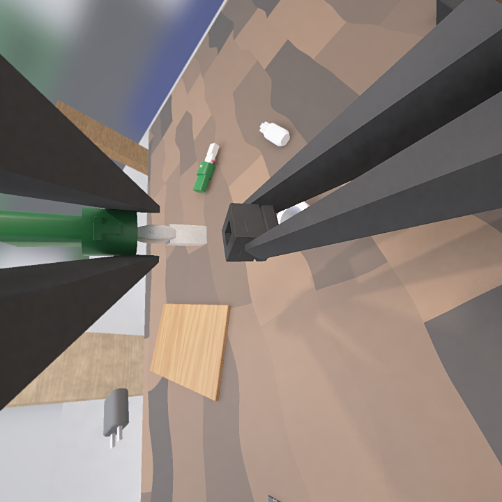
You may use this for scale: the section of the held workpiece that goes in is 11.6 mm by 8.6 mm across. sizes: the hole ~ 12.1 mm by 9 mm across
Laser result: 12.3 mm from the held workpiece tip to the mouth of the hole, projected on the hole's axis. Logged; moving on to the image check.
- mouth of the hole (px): (227, 233)
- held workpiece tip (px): (203, 236)
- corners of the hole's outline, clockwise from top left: (229, 218), (231, 233), (226, 247), (224, 232)
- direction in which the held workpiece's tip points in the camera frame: [0.87, 0.01, 0.48]
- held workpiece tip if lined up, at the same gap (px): (203, 232)
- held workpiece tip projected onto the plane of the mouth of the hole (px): (227, 236)
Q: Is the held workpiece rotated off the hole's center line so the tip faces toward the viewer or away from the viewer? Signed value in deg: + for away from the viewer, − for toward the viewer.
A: 10.2
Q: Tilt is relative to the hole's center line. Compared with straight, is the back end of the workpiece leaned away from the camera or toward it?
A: Toward the camera
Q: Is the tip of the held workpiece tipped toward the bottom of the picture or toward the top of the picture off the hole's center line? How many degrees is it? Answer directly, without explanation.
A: down, 1.1°
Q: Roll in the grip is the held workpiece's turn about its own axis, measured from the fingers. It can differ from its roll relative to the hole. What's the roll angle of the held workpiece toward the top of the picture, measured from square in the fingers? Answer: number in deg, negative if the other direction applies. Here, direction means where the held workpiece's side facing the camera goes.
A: 8.6
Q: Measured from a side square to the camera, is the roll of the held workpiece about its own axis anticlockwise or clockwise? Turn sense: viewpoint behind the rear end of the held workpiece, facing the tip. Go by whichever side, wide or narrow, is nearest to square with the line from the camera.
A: anticlockwise
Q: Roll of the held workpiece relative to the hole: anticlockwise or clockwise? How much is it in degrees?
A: clockwise, 27.1°
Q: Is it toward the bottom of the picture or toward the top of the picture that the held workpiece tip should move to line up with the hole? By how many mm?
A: up, 1.7 mm
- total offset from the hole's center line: 2.0 mm
